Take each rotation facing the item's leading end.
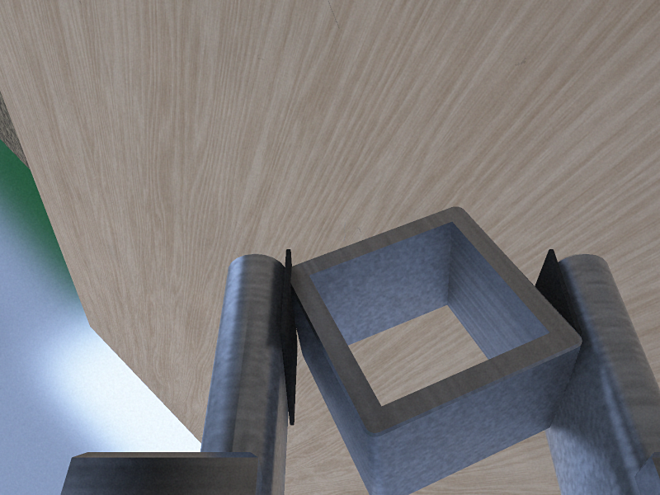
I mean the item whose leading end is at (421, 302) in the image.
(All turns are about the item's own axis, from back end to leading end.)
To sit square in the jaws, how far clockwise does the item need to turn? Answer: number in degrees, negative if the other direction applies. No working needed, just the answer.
23
